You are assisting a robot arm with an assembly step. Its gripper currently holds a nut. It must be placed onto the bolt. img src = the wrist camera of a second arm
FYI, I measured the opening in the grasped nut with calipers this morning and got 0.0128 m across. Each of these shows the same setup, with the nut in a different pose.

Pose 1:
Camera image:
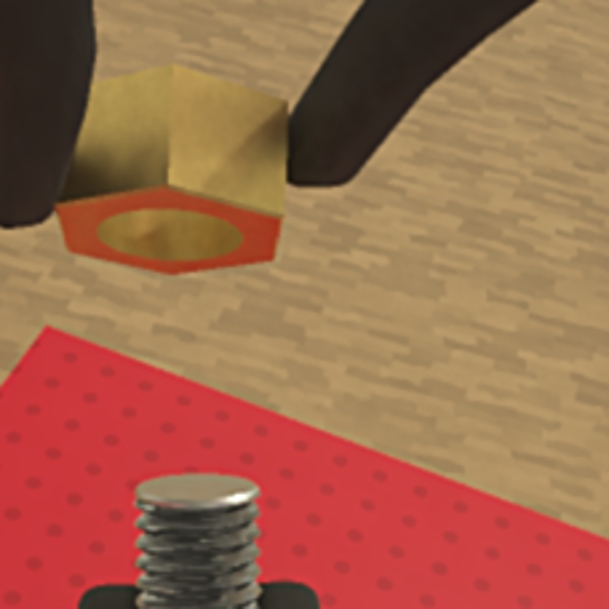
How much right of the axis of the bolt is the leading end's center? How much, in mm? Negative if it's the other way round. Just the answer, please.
-2.0
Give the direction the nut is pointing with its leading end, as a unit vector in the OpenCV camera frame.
[-0.04, 0.99, -0.10]

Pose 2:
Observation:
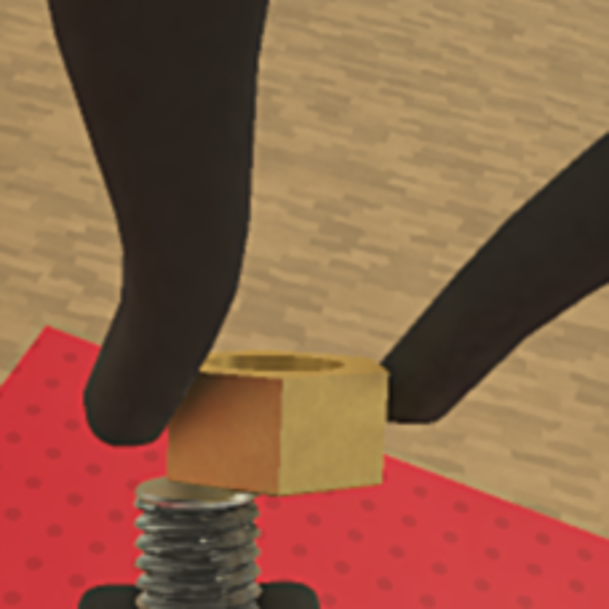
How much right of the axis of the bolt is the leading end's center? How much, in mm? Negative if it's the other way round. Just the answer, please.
6.9
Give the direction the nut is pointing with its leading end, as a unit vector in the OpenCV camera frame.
[-0.02, 0.96, 0.27]

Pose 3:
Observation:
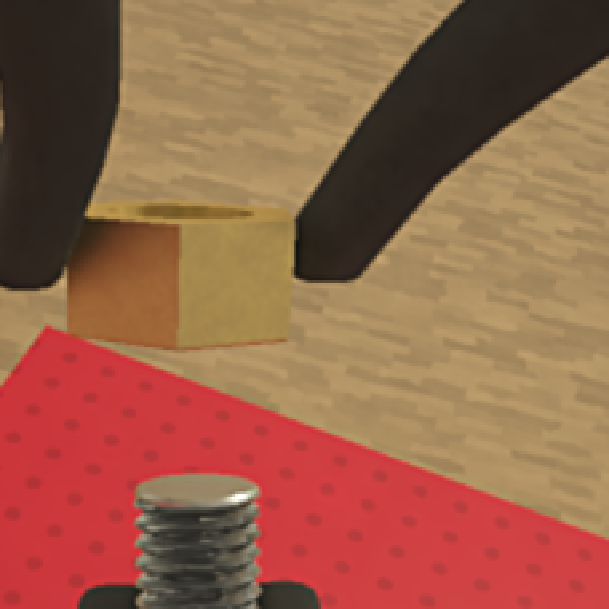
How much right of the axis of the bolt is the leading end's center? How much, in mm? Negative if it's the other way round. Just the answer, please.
-1.4
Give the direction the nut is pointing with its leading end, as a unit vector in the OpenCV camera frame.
[-0.03, 0.94, 0.35]

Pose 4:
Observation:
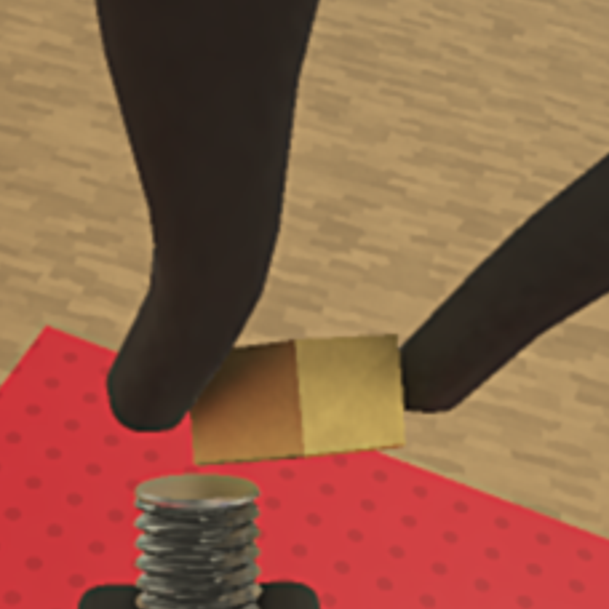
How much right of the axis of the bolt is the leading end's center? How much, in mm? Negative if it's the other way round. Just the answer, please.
9.3
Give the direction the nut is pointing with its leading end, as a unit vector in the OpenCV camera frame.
[0.09, 0.99, 0.10]

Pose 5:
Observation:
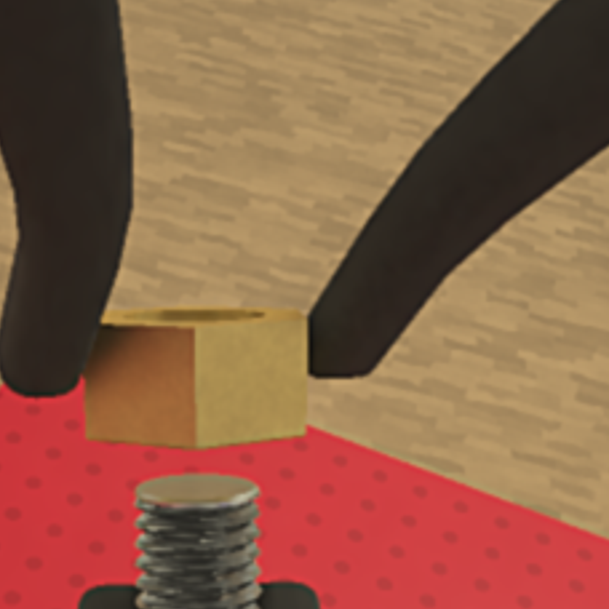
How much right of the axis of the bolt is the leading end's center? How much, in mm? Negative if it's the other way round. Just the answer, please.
0.0
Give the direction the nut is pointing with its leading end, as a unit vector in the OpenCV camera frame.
[0.01, 0.96, 0.27]

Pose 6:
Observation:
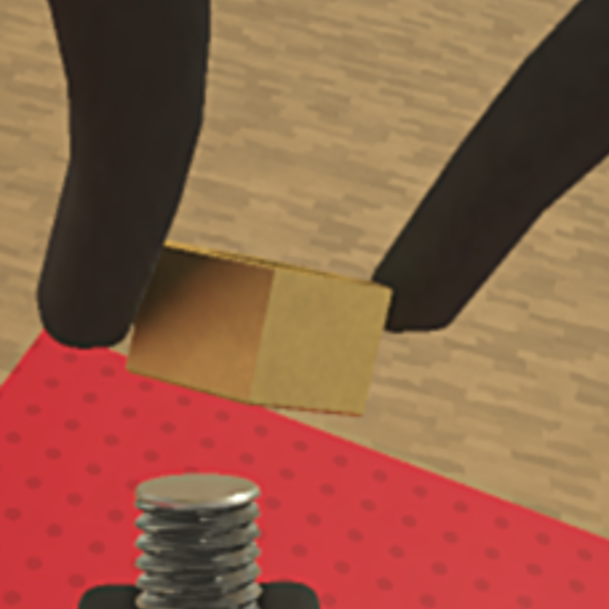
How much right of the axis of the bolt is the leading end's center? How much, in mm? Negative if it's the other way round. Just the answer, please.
4.0
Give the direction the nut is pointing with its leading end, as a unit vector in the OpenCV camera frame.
[-0.19, 0.95, 0.26]

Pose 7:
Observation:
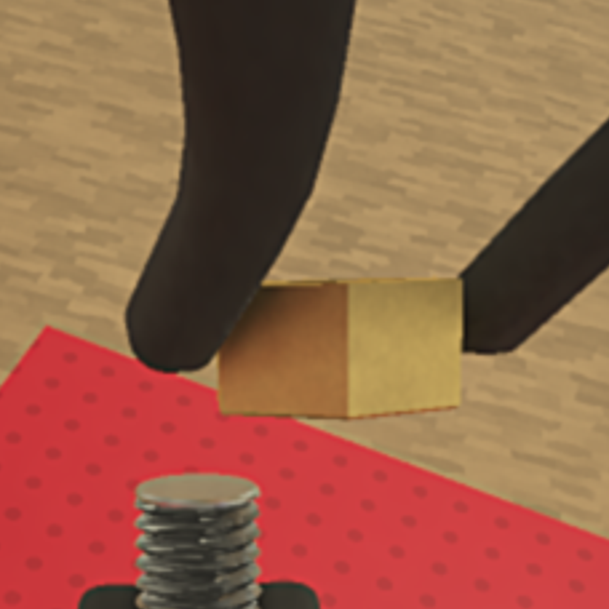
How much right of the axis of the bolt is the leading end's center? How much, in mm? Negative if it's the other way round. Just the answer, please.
12.0
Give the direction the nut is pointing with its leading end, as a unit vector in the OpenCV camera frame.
[0.03, 0.97, 0.23]

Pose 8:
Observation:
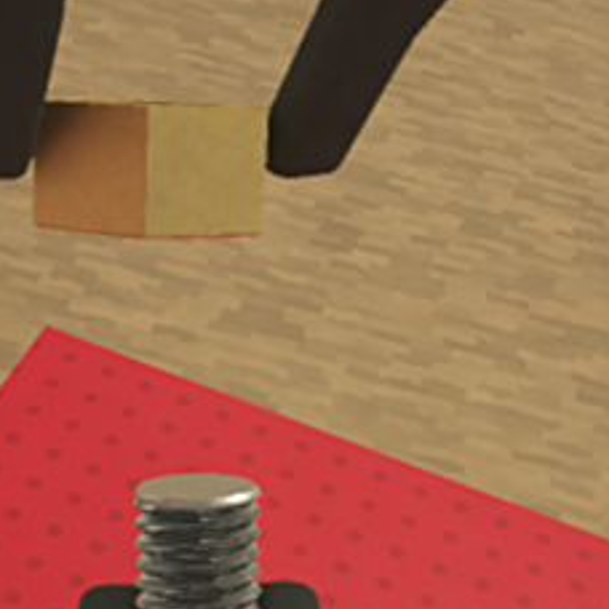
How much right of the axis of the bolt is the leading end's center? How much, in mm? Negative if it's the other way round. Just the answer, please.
-3.8
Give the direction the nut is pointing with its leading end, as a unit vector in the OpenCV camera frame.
[-0.04, 0.93, 0.36]
